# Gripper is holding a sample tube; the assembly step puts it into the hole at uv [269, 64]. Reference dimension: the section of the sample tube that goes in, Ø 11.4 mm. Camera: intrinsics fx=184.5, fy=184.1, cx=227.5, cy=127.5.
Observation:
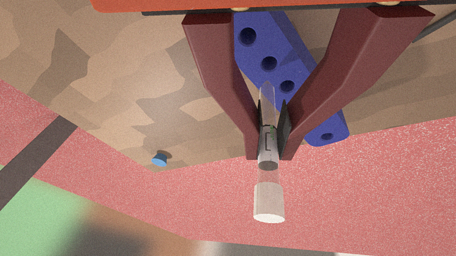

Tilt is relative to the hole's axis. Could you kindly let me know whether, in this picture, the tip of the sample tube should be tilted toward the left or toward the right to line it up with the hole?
The tip should be tilted toward the right.
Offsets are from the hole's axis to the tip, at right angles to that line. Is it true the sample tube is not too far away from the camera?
No
